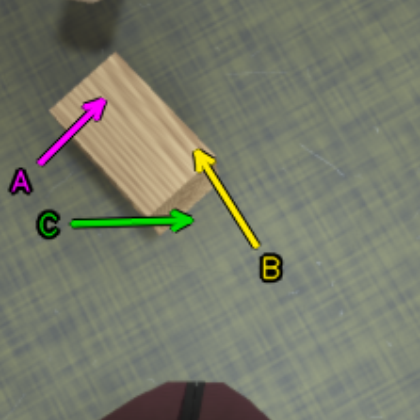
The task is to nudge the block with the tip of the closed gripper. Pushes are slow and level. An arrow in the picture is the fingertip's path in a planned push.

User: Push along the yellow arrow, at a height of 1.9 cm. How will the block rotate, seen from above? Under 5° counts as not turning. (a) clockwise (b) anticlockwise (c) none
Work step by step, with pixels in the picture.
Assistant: The push goes from [256, 245] to [197, 152].
In the picture, it goes mostly up.
The center of mass is at [138, 148]. Projected to the push's height, it's at [136, 144].
The push's line passes right of the center of mass.
Pushing up, right of the center of mass, turns it counterclockwise.
Answer: b
